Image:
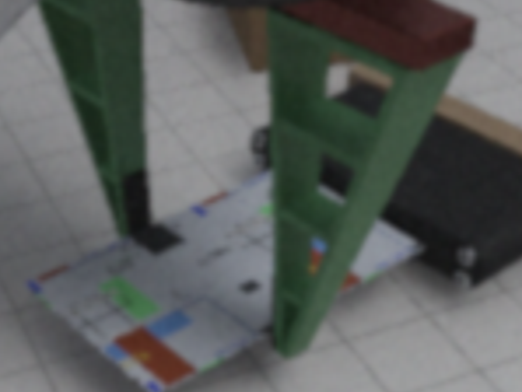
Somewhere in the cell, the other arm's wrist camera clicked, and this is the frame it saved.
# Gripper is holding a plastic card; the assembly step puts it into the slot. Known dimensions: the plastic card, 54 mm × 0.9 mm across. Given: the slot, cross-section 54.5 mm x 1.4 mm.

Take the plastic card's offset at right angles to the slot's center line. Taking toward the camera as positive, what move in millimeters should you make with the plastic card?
-6.7 mm
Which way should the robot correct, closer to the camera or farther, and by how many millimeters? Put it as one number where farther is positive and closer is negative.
+6.7 mm
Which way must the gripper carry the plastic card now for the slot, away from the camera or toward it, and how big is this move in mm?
Away from the camera, 6.7 mm.
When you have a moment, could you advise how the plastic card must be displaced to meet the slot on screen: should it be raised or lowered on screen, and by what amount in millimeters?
Raised, 3.6 mm
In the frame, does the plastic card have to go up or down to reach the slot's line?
It has to go up in the frame.
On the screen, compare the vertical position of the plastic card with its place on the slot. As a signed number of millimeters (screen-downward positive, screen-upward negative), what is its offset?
+3.6 mm
